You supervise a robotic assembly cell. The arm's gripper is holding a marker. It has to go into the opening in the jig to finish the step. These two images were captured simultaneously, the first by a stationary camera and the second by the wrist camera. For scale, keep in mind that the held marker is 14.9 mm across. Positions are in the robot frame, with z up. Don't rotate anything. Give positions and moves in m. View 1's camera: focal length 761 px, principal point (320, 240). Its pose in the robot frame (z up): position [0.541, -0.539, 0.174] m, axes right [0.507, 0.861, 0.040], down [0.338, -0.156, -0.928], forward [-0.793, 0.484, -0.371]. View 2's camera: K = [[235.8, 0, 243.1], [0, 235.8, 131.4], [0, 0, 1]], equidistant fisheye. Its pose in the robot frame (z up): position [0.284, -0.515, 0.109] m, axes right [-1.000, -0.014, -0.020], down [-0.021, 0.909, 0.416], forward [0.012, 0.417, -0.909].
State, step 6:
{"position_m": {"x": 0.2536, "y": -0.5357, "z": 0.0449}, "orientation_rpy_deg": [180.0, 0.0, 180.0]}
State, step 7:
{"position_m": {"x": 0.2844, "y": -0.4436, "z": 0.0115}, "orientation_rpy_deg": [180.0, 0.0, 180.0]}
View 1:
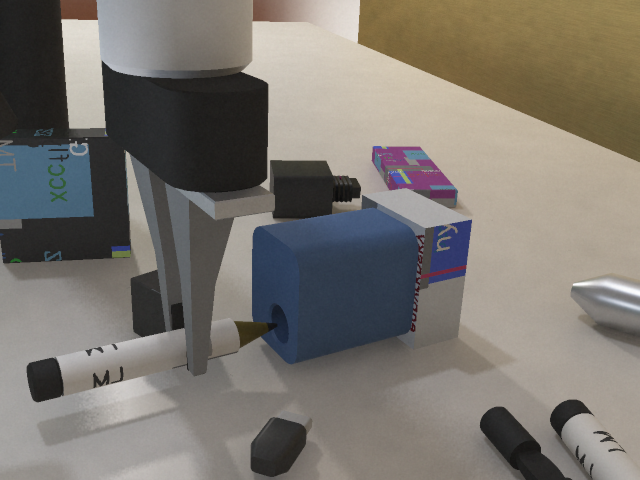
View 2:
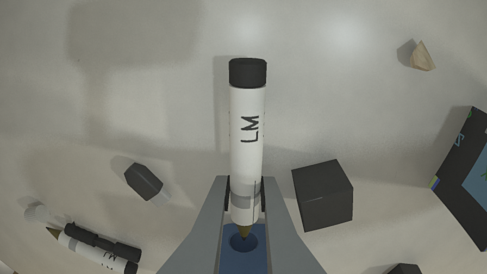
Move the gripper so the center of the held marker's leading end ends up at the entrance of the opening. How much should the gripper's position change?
{"x": 0.0000, "y": 0.0007, "z": 0.0000}
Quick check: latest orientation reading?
[180.0, 0.0, 180.0]
